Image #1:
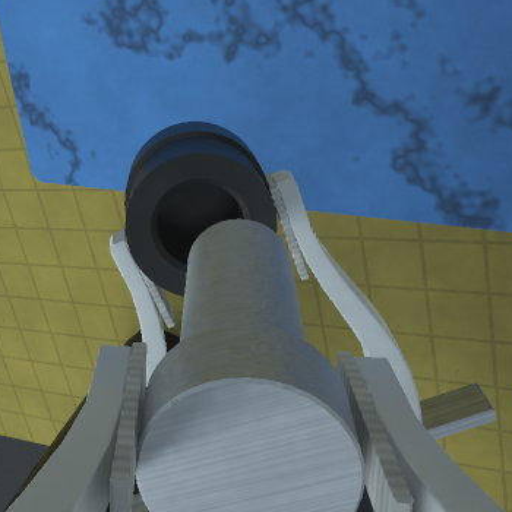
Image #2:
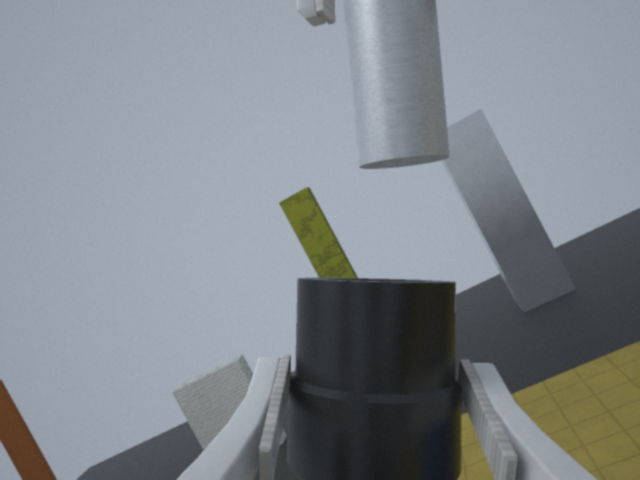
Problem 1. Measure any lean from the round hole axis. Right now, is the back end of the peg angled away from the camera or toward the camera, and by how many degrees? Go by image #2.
Toward the camera, 6 degrees
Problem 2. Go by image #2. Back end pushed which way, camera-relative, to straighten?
Away from the camera.
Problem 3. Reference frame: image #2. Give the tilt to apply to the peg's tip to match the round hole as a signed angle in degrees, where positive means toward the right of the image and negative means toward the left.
-6°
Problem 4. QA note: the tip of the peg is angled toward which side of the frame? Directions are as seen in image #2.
Right
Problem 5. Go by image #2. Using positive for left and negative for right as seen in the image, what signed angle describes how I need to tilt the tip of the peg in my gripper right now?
6°
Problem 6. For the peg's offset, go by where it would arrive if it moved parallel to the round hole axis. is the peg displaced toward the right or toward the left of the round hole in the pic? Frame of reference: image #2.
toward the right
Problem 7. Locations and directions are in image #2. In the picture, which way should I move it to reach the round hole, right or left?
left
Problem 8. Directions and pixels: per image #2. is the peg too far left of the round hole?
no
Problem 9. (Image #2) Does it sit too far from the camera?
No.
